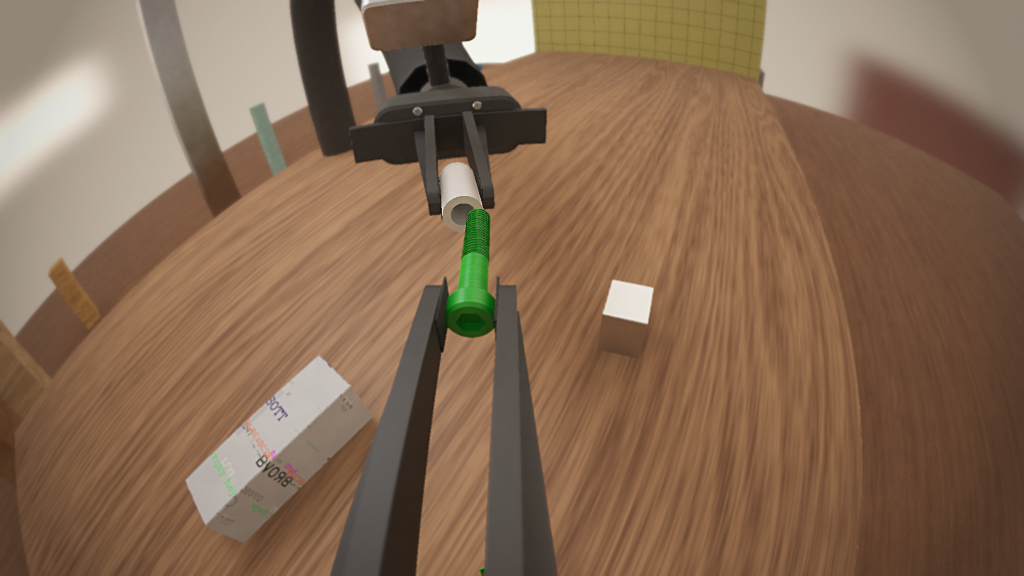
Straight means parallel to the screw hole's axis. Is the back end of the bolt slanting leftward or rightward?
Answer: It slants leftward.

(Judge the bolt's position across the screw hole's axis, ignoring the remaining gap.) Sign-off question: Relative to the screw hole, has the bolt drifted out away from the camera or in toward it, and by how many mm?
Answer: In toward the camera, 3 mm

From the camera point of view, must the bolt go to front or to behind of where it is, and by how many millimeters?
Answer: To behind, 3 mm

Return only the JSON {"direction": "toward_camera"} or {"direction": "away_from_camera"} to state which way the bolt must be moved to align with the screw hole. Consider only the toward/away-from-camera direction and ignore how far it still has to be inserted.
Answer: {"direction": "away_from_camera"}

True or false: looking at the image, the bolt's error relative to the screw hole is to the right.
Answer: True

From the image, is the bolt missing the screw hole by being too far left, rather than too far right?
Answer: No

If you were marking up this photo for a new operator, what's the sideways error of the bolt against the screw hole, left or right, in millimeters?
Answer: Right, 5 mm
